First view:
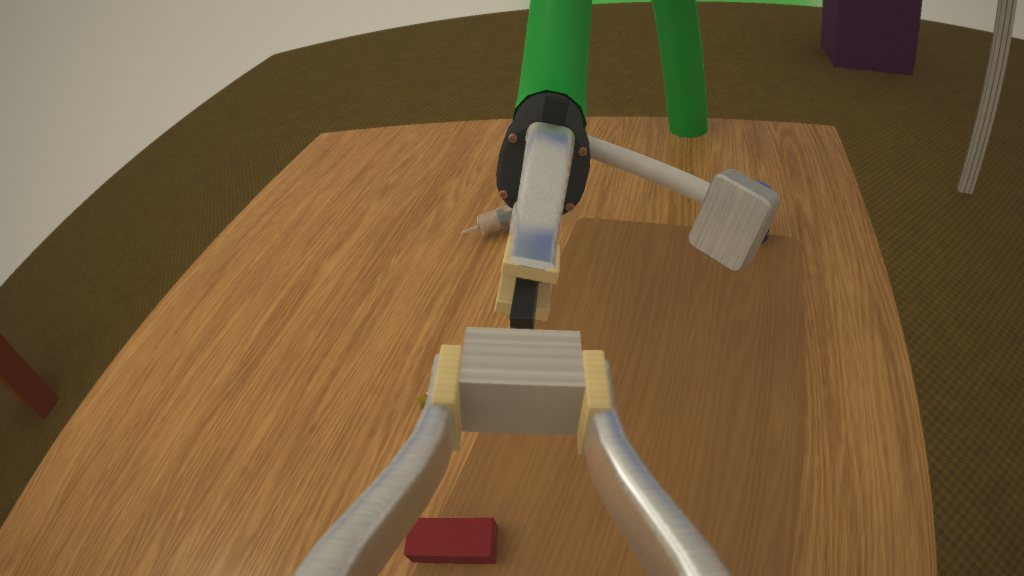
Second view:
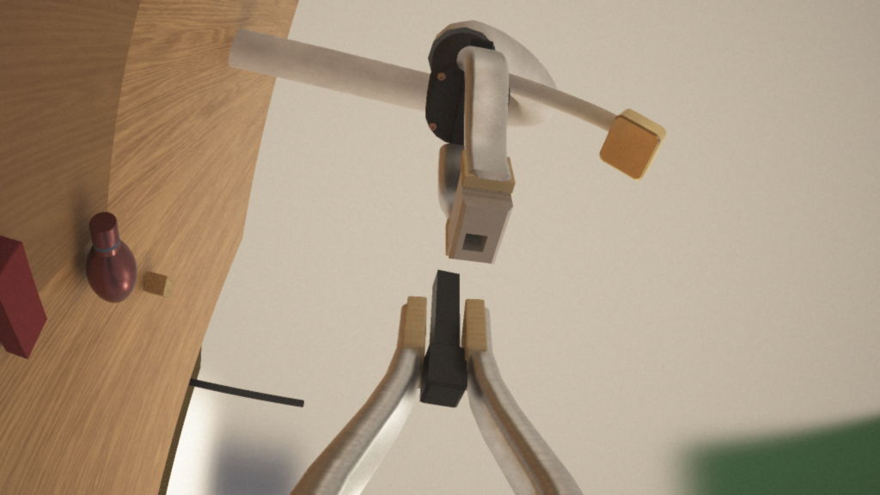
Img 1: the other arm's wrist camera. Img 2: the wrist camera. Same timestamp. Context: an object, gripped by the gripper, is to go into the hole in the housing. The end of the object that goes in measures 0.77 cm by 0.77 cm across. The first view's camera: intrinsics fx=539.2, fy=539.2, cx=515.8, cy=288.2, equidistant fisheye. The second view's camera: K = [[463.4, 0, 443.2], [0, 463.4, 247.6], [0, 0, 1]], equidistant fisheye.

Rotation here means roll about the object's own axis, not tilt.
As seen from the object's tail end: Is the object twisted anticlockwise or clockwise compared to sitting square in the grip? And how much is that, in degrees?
12 degrees clockwise
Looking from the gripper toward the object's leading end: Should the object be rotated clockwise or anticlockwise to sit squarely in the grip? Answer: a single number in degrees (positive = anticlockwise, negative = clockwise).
+12
